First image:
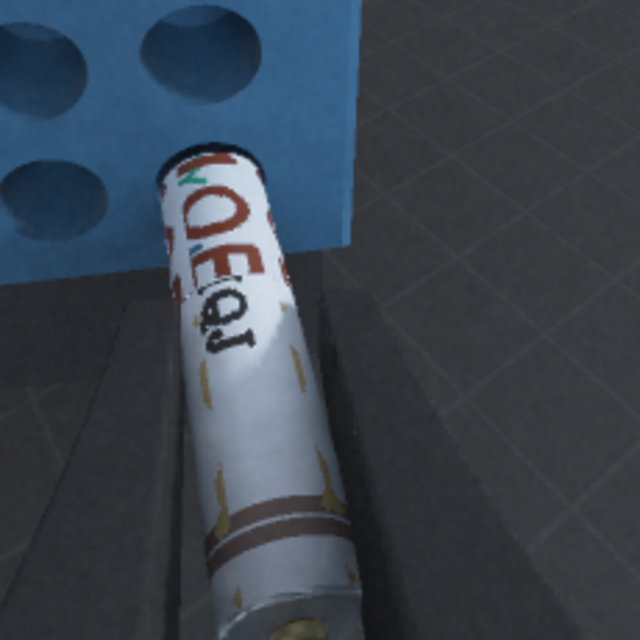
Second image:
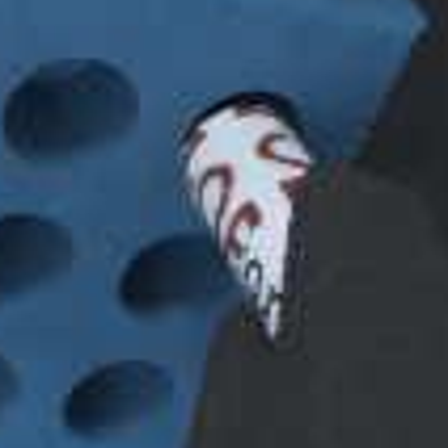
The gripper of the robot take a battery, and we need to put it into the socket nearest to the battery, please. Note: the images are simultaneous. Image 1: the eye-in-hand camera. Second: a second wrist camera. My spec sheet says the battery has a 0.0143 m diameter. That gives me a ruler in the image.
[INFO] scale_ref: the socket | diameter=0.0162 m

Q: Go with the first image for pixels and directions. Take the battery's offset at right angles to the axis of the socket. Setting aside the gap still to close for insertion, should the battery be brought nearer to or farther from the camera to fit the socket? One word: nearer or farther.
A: farther
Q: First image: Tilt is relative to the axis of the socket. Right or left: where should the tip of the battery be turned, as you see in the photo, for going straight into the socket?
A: right
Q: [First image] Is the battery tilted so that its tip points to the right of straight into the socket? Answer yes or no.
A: no
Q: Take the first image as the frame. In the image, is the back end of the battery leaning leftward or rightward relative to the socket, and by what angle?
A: Rightward, 3°
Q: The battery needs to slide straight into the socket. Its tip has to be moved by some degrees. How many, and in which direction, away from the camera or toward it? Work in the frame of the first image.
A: 3 degrees, away from the camera.
